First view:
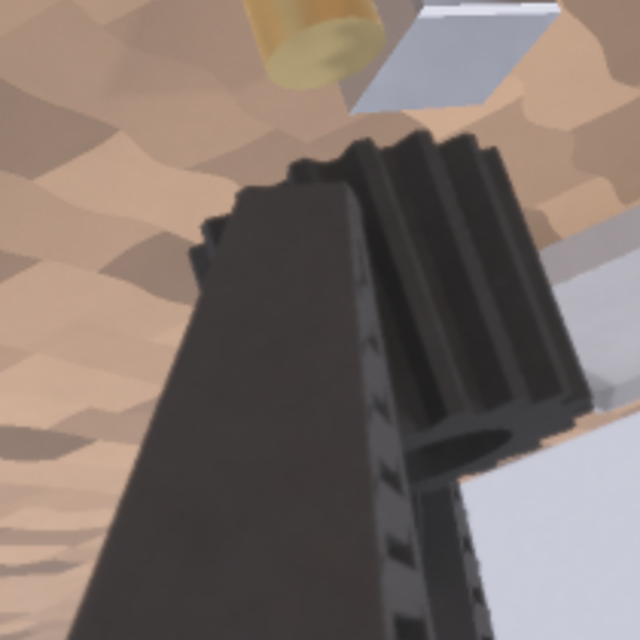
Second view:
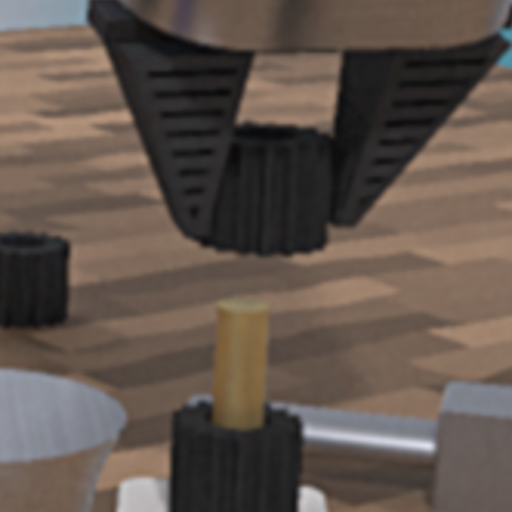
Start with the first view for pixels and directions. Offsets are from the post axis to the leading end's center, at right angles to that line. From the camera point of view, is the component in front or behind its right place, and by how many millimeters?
Behind, 1.7 mm

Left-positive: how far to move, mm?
-3.0 mm

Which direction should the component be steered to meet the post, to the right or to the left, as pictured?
It should be steered to the right.

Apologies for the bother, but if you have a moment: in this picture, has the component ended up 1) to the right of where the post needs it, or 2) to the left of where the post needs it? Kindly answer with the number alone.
2
